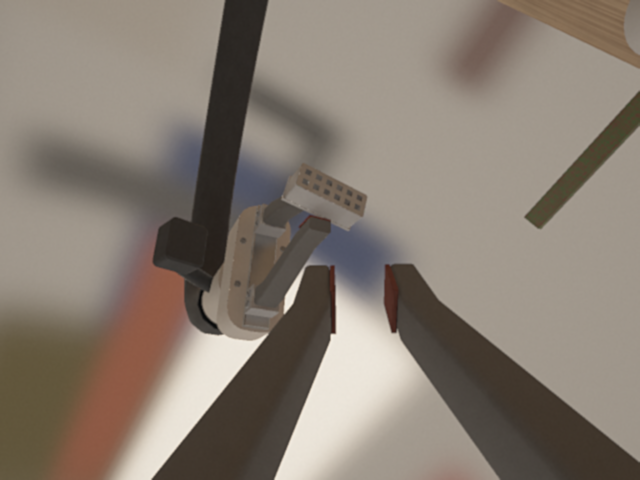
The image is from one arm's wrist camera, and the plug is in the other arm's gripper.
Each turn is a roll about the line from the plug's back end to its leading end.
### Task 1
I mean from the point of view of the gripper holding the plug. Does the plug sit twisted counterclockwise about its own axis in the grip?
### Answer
Yes
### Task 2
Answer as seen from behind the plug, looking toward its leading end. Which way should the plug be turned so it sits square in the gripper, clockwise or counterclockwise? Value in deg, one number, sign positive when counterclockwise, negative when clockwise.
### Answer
-12
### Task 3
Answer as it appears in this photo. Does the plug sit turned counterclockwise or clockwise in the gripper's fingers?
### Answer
Clockwise
